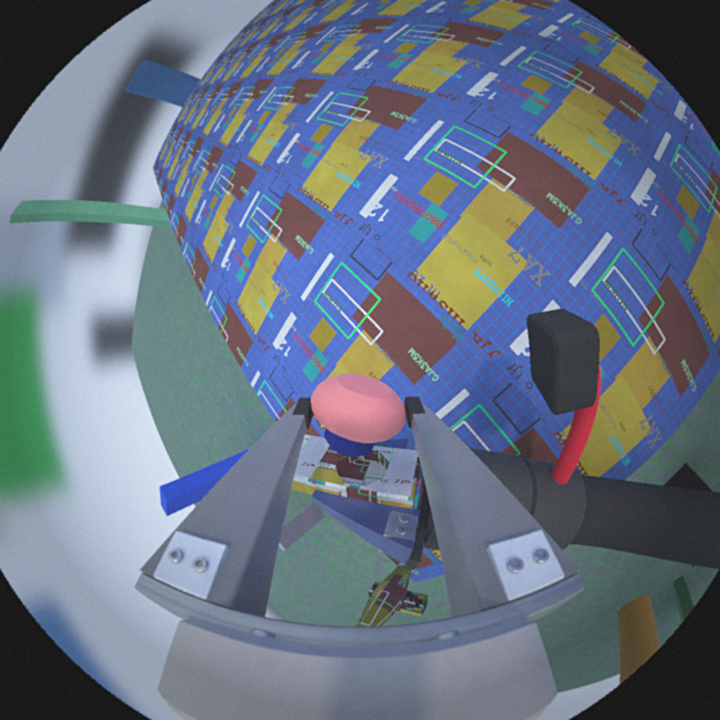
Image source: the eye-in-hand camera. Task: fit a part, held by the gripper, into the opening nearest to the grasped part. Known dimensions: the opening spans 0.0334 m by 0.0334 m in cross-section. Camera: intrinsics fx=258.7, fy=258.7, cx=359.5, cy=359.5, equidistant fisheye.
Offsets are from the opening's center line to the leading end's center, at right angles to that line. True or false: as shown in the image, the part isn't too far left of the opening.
False

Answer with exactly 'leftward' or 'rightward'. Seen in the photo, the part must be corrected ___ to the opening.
rightward

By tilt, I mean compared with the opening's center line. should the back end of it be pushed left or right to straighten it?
left

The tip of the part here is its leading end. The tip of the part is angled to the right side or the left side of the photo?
It is angled to the left side.

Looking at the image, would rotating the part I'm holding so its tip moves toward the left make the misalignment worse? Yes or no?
Yes

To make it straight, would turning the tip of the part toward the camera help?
No
